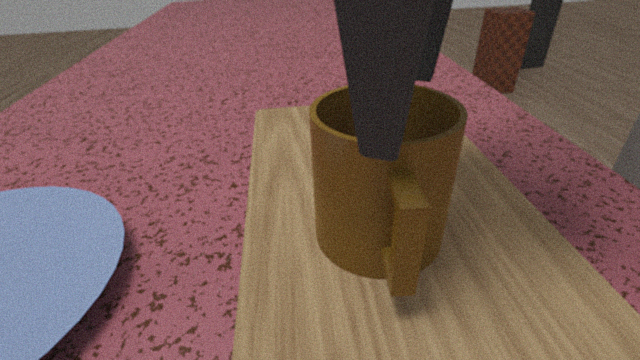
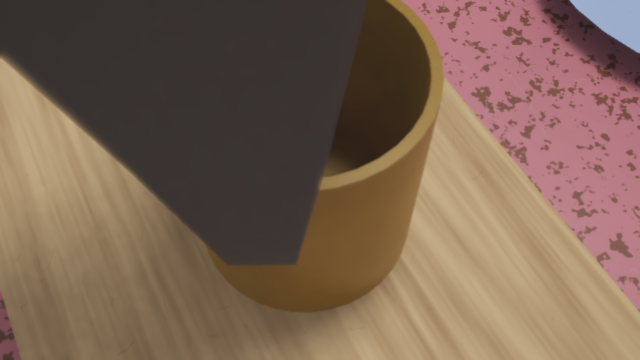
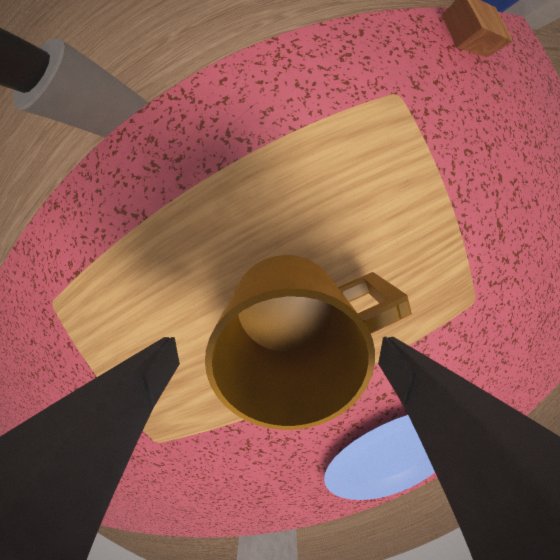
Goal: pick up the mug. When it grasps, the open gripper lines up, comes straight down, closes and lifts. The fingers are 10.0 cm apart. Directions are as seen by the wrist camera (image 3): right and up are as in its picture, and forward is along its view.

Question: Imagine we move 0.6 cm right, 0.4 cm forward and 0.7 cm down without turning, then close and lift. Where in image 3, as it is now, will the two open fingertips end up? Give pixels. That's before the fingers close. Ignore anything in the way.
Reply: [193, 361] and [387, 359]

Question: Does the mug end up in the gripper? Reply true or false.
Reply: true
